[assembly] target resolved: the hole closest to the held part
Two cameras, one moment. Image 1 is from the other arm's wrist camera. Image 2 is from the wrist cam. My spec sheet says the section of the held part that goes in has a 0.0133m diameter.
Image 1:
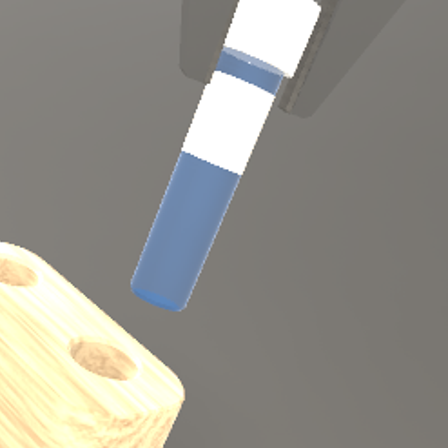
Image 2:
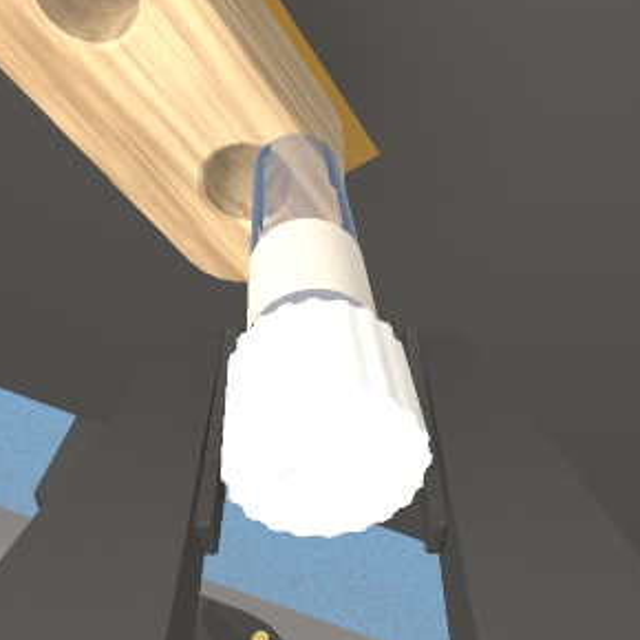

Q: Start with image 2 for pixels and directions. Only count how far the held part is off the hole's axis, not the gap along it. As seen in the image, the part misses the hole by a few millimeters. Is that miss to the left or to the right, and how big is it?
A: To the right, 7.9 mm

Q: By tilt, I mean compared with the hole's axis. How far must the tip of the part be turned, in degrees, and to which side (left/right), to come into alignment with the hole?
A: 3 degrees, right

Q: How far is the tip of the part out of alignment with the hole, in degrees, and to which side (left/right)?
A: 3 degrees, left

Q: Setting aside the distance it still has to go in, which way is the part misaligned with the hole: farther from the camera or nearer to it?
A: Nearer

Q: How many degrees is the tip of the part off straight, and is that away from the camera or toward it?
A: 10°, away from the camera

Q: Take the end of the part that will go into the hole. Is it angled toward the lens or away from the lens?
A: Away from the lens
